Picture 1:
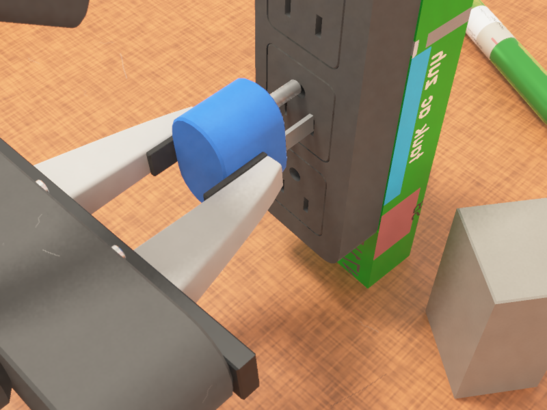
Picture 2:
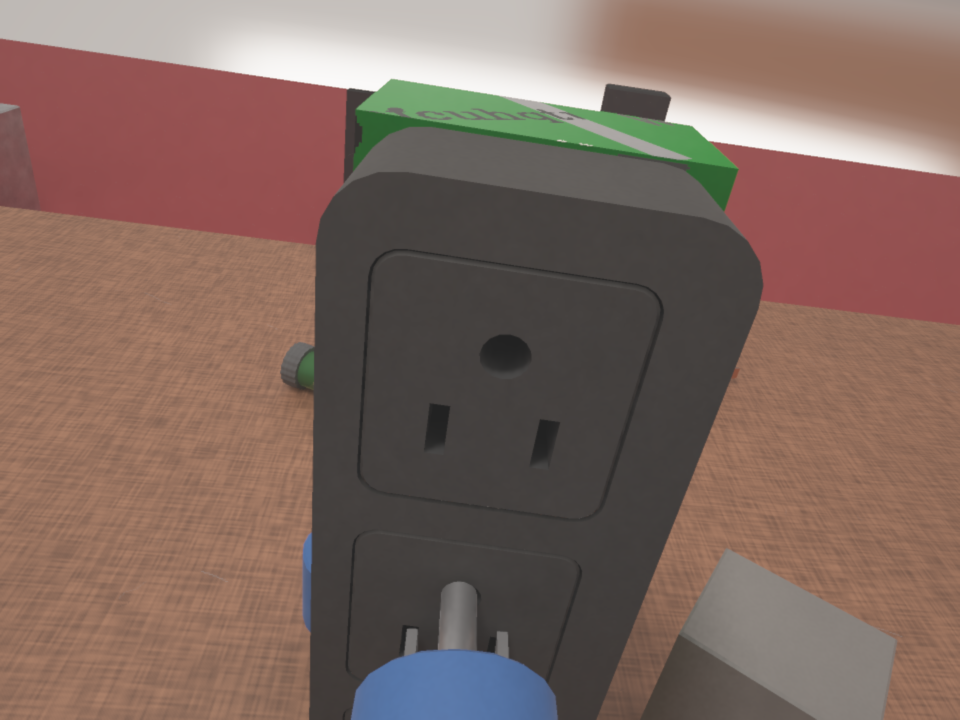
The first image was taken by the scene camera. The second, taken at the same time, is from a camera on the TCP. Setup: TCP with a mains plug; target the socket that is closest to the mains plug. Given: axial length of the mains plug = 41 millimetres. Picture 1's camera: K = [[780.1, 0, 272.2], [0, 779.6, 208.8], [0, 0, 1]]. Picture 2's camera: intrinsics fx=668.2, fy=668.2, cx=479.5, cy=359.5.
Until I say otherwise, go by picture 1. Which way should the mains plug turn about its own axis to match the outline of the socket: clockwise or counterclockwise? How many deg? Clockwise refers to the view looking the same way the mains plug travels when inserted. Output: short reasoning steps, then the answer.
Across its leading end, its midline runs from (281, 91) to (313, 110)
Matched to the socket, that would run from (281, 89) to (313, 111)
So it's rolled about 5° counterclockwise
So: 5° clockwise
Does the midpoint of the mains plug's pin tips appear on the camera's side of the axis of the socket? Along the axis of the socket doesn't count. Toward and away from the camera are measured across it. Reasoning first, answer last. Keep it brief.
Picture 1: leading end at (297, 100), socket at (298, 104)
Picture 2: leading end at (457, 619), socket at (455, 624)
Let g be the gap along the axis, d the offset away from picture 1's camera, and s the offset downward in picture 1
s ≈ -1.2 mm
In picture 1 it looks -0.4 mm out along the axis: 0.85 g + 0.52 d = -0.4
In picture 2 it looks 0.2 mm across the axis (right is positive): -0.65 d + 0.76 s = 0.2
Solving: g = 0.6 mm, d = -1.7 mm
So: yes
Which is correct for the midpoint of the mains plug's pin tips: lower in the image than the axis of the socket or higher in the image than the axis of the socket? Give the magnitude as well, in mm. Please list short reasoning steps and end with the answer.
Leading end at (297, 100), socket at (298, 104)
Gap along the axis ≈ 0.6 mm
Pushed straight in, it lands at (298, 99)
Its miss has a component of 3.8 px up in the image
Scale that way ≈ 3.19 px/mm
Offset = 3.8 / 3.19 = 1.2 mm
So: 1.2 mm higher
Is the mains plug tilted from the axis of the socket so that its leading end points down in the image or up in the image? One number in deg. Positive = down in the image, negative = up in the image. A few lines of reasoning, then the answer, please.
Leading end at (297, 100)
30 mm back along its center line: (227, 149)
If it were straight, that would be at (223, 145)
The difference has a component of 4.8 px down in the image
At about 3.38 px/mm, that's 4.8 / 3.38 = 1.4 mm
Its back end leans asin(1.4 / 30) = 3° that way, so its leading end points up in the image
So: -3
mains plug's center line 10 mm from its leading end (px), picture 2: (455, 686)
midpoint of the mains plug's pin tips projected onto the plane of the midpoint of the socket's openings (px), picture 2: (458, 615)
